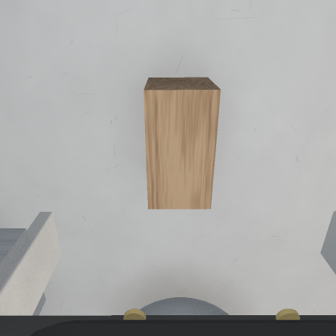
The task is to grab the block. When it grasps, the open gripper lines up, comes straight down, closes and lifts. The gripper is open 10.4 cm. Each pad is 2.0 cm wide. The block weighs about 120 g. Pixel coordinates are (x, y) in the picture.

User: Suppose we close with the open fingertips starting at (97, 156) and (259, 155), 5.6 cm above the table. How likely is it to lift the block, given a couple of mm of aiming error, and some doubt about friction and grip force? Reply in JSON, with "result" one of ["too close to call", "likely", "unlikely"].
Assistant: {"result": "too close to call"}
